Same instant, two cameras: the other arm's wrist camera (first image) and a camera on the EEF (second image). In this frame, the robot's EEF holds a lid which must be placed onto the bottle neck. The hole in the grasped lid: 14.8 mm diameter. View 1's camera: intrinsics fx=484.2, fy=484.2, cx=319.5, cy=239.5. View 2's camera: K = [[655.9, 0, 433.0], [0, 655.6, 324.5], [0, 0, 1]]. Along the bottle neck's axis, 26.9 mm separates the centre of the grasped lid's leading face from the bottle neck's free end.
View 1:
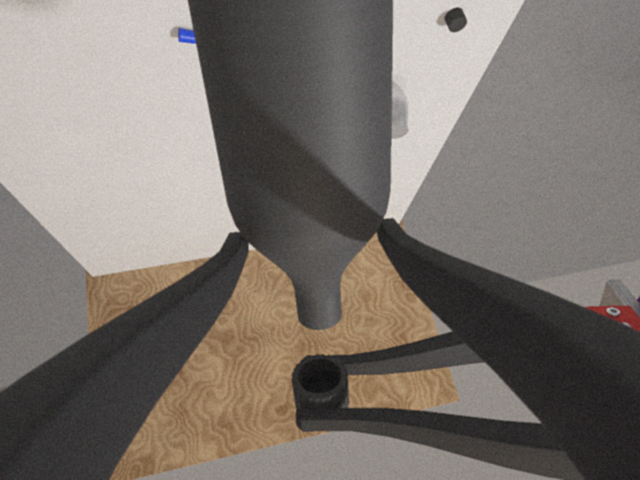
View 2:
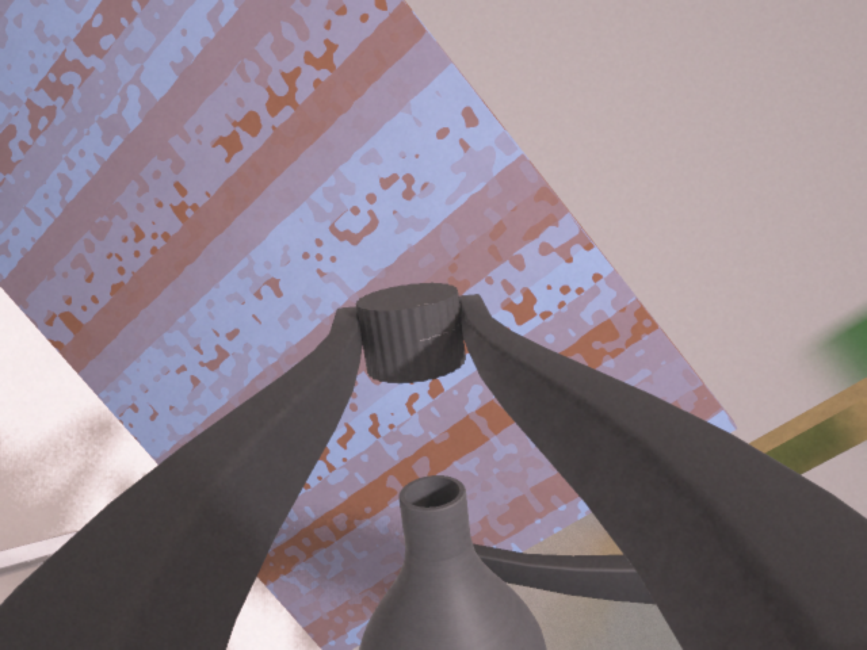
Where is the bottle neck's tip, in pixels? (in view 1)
(319,315)
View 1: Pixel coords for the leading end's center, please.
(319,375)
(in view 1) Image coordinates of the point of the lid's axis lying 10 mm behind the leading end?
(321,394)
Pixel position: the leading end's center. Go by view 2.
(416,364)
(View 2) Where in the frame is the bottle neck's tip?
(432,491)
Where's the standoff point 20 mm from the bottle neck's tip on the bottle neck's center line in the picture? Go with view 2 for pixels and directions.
(421,400)
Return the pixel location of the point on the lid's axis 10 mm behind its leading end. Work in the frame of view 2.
(409,314)
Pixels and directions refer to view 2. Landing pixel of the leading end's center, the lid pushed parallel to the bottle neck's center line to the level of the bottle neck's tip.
(431,487)
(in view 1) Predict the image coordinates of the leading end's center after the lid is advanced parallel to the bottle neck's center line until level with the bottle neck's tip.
(313,315)
